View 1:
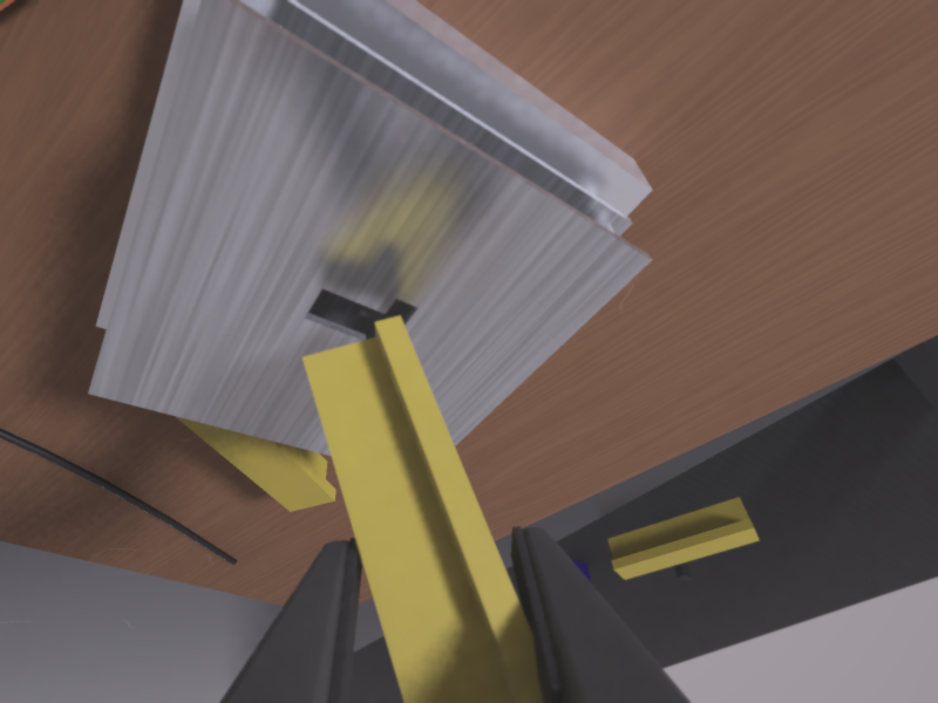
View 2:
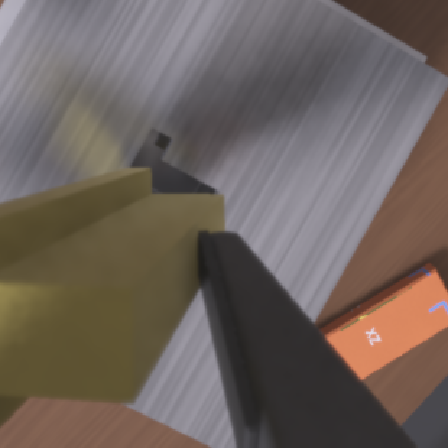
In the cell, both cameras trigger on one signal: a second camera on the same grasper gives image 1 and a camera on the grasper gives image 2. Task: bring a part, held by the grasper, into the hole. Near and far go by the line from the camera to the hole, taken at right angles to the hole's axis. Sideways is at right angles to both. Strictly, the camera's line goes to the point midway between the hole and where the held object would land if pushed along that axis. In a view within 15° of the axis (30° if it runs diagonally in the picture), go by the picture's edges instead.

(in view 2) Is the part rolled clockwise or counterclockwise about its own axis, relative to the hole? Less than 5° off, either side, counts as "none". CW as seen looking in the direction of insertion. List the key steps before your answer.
Across its tip, its midline runs from (174, 167) to (176, 270)
Matched to the hole, that would run from (199, 174) to (150, 261)
So it's rolled about 31° counterclockwise
Answer: counterclockwise
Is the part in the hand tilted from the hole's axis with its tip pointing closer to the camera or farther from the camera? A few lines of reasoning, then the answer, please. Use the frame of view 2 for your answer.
Tip at (175, 218)
50 mm back along its center line: (112, 268)
If it were straight, that would be at (226, 342)
The difference has a component of 102.3 px closer to the camera
At about 6.89 px/mm, that's 102.3 / 6.89 = 14.8 mm
Its tail end leans asin(14.8 / 50) = 17° that way, so its tip points farther from the camera
Answer: farther
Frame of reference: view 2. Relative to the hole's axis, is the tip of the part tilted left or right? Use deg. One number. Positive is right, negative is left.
12
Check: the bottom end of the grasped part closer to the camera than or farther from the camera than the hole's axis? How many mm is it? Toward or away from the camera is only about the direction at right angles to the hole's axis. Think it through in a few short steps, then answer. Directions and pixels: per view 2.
View 2: tip at (175, 218), hole at (169, 189)
View 1: tip at (354, 356), hole at (356, 320)
Let g be the gap along the axis, d the offset away from view 2's camera, and s the offset to the right in view 2
s ≈ -1.2 mm
In view 2 it looks 5.9 mm out along the axis: 0.32 g + 0.95 d + 0.01 s = 5.9
In view 1 it looks 7.7 mm out along the axis: 0.68 g - 0.63 d + 0.36 s = 7.7
Solving: g = 13.5 mm, d = 1.7 mm
Answer: 1.7 mm farther
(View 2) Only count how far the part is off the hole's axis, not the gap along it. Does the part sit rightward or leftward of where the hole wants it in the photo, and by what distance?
Leftward, 1.2 mm
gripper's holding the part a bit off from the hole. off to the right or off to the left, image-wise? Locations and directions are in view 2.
to the left
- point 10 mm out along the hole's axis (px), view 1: (354, 350)
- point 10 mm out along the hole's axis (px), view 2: (175, 203)
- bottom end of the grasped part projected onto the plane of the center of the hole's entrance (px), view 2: (167, 198)
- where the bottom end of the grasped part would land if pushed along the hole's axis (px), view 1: (357, 314)
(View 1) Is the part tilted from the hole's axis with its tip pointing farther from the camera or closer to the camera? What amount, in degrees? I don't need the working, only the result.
9° closer
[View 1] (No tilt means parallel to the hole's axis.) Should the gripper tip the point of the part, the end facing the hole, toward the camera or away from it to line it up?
Away from it
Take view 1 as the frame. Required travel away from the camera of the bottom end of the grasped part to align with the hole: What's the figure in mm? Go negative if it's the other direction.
2.1
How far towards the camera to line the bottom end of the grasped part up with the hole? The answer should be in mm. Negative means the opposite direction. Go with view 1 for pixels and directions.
-2.1
